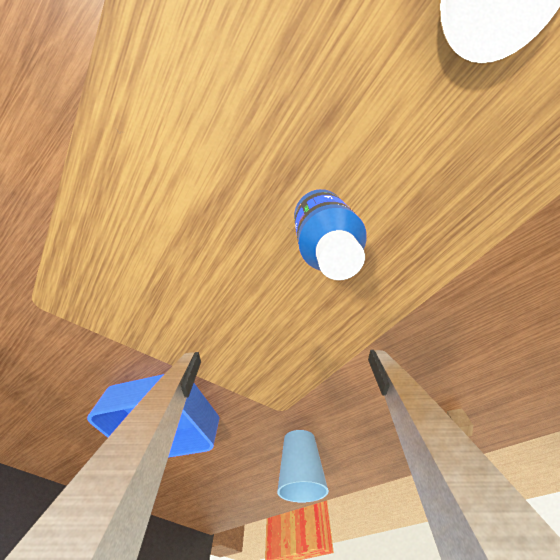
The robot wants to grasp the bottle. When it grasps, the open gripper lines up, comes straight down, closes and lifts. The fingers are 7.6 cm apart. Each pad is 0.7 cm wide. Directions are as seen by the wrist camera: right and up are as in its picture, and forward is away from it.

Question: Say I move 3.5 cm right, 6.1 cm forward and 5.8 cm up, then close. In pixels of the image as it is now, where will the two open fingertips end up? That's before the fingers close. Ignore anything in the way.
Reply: (278, 246) and (386, 244)

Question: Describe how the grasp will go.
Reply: It's held firmly, and lifts cleanly.
